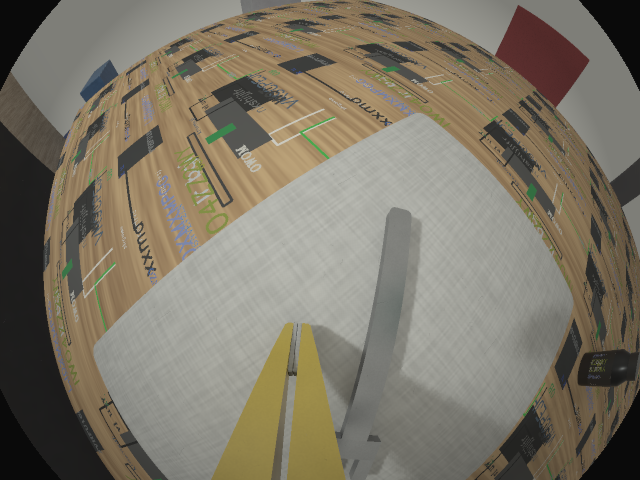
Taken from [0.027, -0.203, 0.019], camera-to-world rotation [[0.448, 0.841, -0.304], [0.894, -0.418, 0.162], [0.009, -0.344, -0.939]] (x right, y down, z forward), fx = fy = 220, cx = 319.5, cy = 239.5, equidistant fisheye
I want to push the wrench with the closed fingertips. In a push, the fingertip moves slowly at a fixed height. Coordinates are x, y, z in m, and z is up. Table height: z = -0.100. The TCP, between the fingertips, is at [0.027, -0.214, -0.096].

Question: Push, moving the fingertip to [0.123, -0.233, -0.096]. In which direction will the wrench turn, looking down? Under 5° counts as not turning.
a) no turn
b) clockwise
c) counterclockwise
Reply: c

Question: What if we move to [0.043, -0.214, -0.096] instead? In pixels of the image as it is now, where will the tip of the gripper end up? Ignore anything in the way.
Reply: [312, 352]
